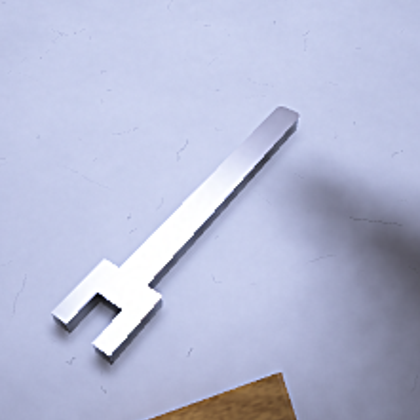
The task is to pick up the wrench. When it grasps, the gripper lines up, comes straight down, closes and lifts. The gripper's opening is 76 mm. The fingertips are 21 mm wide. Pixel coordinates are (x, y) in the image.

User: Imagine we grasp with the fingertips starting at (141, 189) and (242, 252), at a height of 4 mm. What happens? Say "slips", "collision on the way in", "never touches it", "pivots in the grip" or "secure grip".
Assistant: secure grip
